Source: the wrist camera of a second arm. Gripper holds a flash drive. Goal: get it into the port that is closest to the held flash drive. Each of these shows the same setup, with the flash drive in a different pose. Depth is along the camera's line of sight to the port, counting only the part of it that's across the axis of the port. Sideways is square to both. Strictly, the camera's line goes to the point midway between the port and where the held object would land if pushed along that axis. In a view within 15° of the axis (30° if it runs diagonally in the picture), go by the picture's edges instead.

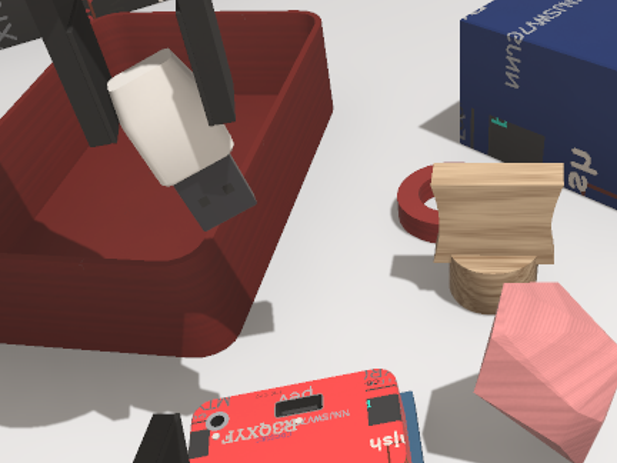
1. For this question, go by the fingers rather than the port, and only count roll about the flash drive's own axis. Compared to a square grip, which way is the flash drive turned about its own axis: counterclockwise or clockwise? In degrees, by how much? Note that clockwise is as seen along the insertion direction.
Counterclockwise, 9°
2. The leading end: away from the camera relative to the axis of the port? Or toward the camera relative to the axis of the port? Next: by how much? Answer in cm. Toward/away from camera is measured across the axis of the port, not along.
Toward, 0.30 cm
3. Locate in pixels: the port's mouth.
(298, 405)

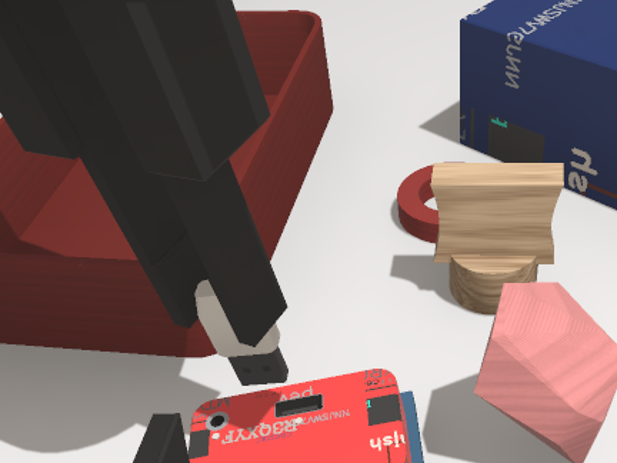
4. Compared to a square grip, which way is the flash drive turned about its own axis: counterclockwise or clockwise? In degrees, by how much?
Counterclockwise, 25°
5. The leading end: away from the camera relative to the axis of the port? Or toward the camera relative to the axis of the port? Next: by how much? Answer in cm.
Away, 0.23 cm
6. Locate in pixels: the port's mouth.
(298, 405)

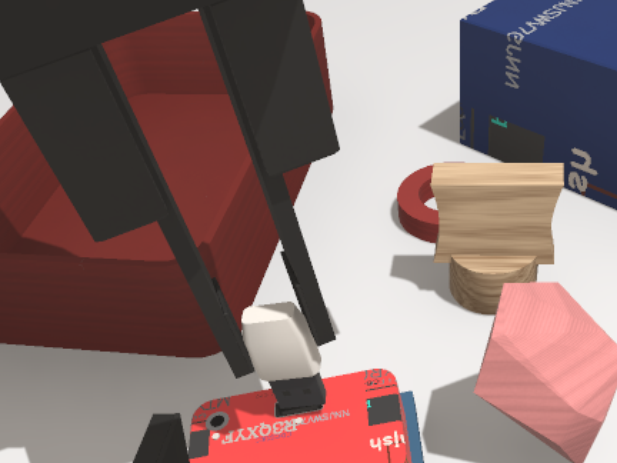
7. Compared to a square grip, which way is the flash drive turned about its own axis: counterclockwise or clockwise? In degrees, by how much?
Clockwise, 22°
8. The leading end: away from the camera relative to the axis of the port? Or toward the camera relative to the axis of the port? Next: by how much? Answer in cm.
Toward, 0.36 cm
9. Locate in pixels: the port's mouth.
(298, 405)

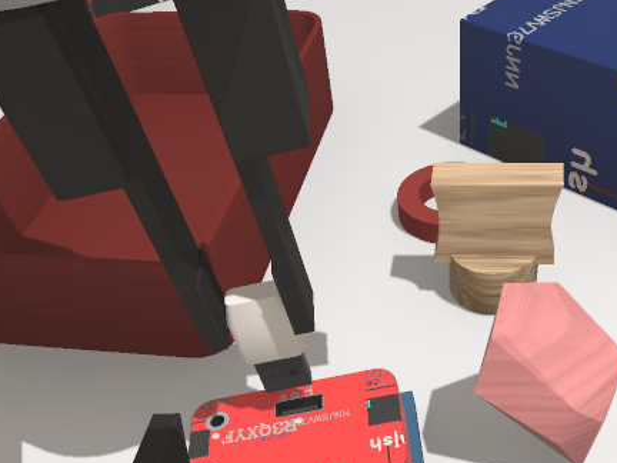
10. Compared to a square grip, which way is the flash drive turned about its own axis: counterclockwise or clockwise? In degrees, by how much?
0°
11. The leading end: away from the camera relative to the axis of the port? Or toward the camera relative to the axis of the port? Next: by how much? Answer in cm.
0.00 cm
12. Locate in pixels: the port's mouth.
(298, 405)
